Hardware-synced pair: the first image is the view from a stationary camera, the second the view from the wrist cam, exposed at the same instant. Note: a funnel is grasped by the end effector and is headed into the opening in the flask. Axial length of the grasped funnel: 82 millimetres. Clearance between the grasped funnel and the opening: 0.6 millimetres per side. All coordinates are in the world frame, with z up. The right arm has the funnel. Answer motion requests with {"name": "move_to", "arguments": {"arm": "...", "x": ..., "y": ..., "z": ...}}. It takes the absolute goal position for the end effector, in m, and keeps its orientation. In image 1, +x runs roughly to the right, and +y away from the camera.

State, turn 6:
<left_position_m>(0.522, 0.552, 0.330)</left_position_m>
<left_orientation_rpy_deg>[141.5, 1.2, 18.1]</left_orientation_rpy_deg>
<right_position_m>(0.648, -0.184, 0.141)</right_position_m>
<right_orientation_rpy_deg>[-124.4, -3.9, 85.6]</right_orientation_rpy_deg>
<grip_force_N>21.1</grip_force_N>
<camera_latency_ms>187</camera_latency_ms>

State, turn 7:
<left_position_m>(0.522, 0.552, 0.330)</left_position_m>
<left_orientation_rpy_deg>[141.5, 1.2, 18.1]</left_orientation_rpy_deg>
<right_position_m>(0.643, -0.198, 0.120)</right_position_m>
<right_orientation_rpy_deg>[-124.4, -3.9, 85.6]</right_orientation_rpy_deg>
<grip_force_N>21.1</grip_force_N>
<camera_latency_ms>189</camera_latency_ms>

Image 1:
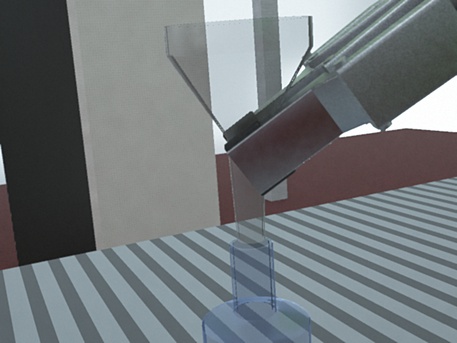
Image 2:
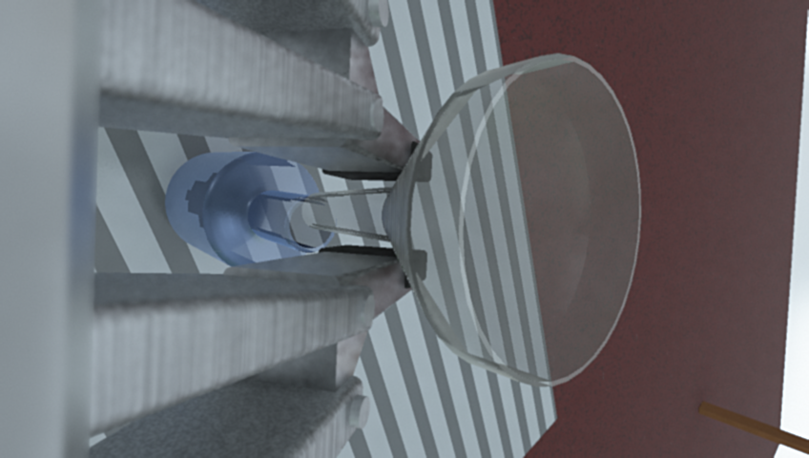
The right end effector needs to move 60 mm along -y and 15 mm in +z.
{"name": "move_to", "arguments": {"arm": "right", "x": 0.643, "y": -0.258, "z": 0.135}}
